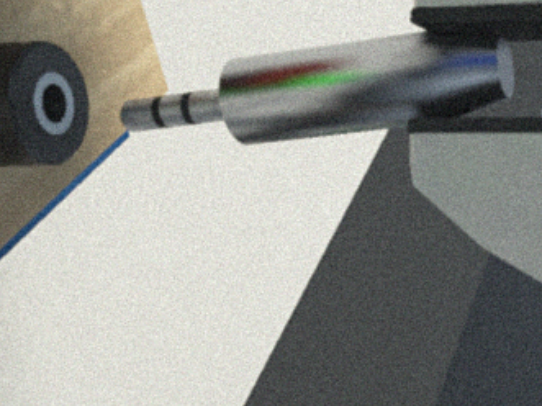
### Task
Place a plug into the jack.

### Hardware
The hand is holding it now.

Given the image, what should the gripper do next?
Swing the plug's back end 5.1° toward the bottom of the picture and 3.2° away from the viewer, pivoting on its tip. Shift the plug 2 mm toward the top of the picture and 7 mm toward the viewer. Then guide it straight in.
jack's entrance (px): (54, 103)
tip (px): (127, 116)
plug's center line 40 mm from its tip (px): (477, 71)
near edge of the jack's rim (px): (41, 103)
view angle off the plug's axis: 55.1°
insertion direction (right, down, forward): [-0.98, 0.01, 0.18]
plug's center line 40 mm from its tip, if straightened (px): (486, 107)
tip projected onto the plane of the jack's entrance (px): (97, 117)
